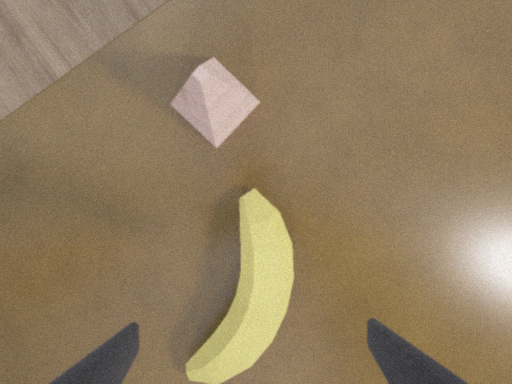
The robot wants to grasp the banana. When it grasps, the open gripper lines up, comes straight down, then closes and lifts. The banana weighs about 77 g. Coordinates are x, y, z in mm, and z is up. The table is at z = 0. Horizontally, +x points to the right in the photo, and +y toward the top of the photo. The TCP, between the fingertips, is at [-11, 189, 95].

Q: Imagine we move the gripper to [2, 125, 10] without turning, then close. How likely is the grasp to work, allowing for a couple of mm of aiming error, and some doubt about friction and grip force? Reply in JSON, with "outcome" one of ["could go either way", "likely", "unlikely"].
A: {"outcome": "unlikely"}

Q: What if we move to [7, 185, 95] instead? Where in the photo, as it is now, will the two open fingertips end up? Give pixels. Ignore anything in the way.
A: [183, 345] and [410, 341]

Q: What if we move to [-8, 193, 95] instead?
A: [147, 326] and [375, 322]

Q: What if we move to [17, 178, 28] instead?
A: [223, 300] and [376, 297]

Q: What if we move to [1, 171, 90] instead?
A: [172, 370] and [390, 366]
